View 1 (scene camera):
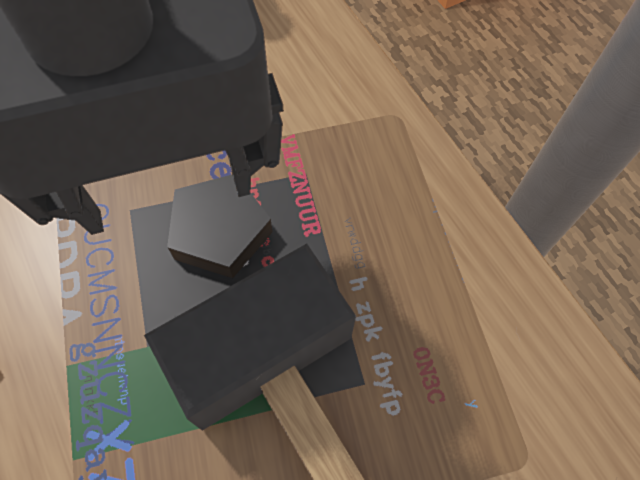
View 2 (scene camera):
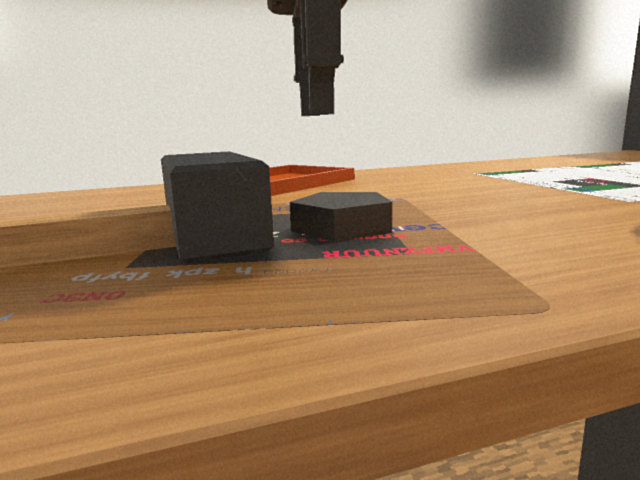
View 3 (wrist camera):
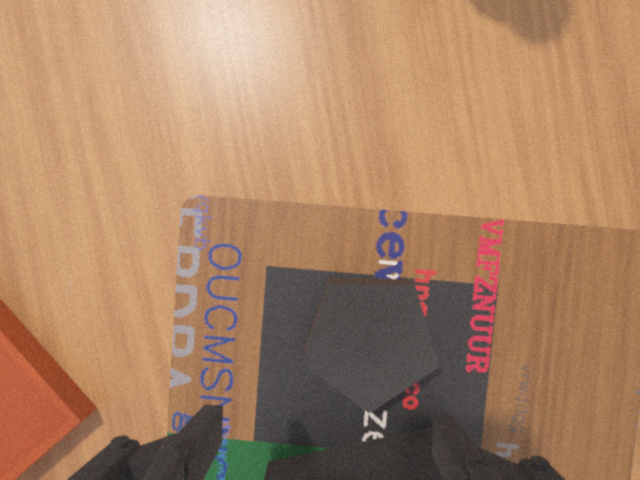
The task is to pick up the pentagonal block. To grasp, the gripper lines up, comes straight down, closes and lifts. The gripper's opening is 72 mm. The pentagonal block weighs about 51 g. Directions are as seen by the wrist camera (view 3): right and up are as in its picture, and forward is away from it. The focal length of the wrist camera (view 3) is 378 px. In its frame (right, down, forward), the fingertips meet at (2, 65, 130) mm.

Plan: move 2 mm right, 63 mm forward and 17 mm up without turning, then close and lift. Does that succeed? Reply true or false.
false

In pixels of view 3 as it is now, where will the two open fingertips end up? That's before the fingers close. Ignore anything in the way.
(257, 331) and (399, 336)

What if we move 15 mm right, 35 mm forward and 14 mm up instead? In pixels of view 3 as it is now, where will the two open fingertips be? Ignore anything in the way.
(276, 353) and (442, 360)
